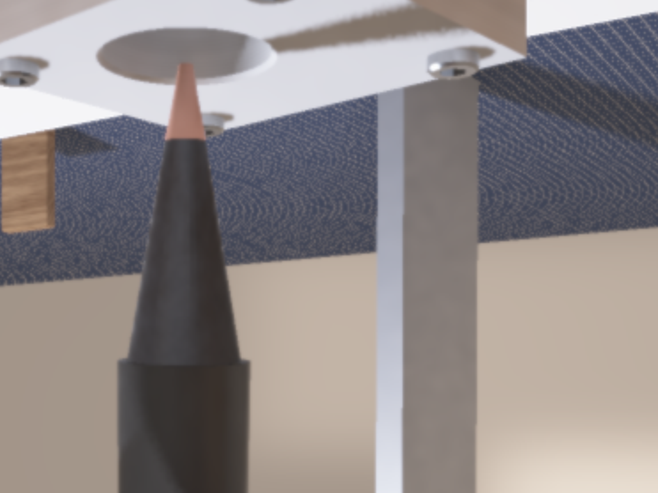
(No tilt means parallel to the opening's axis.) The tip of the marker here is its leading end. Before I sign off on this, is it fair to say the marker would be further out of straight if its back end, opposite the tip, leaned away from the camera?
Yes
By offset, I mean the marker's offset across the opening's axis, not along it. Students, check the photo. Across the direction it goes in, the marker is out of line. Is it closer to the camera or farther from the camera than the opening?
Farther
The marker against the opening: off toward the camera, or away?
away
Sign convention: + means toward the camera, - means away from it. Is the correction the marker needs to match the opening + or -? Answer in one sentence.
The correction is +.
